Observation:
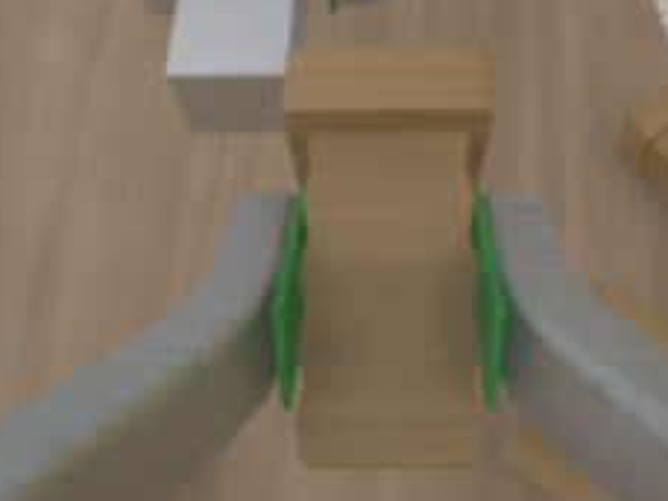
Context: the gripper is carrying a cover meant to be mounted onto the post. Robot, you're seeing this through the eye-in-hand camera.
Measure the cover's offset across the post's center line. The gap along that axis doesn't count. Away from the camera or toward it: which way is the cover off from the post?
toward
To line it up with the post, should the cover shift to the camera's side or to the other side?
the other side
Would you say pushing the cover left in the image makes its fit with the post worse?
No
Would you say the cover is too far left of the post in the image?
No
